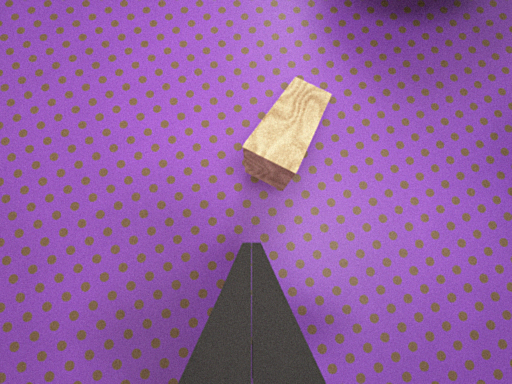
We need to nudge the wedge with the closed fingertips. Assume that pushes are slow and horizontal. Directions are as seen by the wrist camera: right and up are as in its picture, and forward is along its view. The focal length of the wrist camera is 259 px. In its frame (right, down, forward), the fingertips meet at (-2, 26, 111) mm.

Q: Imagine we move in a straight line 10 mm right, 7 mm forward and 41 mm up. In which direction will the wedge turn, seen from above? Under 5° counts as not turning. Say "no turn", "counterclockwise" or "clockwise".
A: no turn
